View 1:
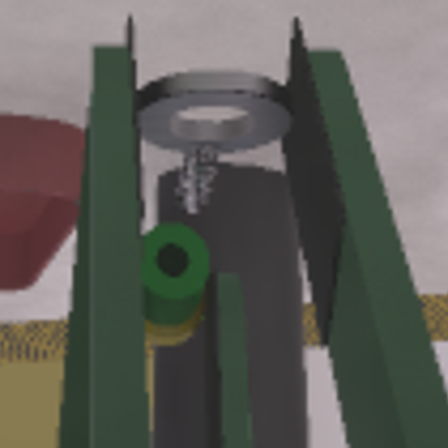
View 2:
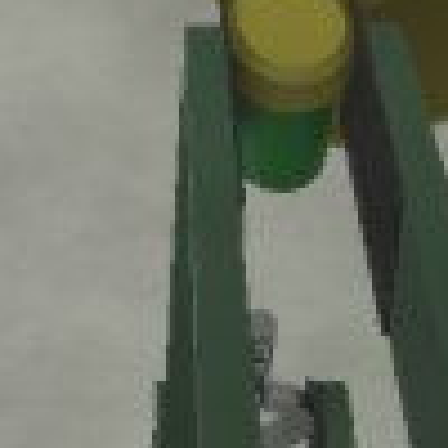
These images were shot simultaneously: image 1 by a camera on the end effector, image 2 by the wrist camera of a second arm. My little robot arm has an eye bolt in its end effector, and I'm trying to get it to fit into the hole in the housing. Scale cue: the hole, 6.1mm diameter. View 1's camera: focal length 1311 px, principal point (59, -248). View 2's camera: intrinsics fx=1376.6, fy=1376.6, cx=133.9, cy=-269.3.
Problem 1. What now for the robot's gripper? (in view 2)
Shift the eye bolt 0.7 mm left and 3.3 mm away from the camera. Then guide it straight in.
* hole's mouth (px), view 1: (172, 260)
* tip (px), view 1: (191, 197)
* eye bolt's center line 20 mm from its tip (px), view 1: (203, 150)
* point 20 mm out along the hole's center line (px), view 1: (180, 224)
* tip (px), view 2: (262, 322)
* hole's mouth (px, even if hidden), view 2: (277, 149)
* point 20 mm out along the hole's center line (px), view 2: (268, 226)
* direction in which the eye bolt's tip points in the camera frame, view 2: [0.00, -0.77, -0.63]
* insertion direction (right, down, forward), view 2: [0.00, -0.77, -0.63]
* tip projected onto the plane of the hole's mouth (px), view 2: (280, 170)
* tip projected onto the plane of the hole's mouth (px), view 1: (172, 278)
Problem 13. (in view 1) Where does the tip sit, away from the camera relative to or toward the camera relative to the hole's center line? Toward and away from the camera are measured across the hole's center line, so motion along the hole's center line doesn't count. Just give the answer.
toward
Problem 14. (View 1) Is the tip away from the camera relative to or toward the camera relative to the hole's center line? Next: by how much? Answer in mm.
toward, 3.3 mm
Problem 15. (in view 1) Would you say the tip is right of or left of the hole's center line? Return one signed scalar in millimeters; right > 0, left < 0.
0.8
